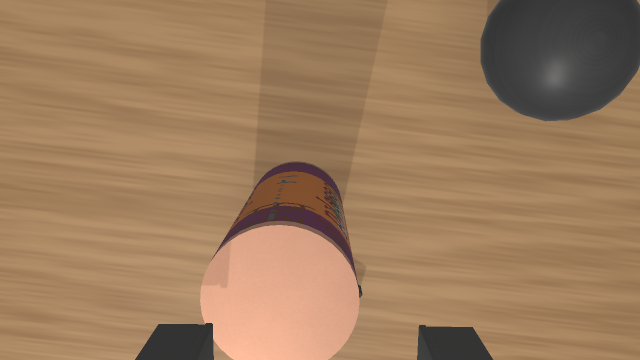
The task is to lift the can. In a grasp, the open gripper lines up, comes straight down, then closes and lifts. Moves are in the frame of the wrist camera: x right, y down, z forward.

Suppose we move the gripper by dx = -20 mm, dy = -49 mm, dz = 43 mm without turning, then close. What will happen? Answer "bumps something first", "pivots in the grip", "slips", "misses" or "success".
slips

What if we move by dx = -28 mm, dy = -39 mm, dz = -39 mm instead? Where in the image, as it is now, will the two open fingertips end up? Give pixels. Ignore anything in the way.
(58, 235) and (328, 237)

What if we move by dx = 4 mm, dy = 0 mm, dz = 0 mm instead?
(225, 347) and (429, 348)

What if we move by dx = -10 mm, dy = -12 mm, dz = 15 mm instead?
(191, 296) and (378, 298)

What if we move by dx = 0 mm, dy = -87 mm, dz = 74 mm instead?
(247, 102) and (386, 103)
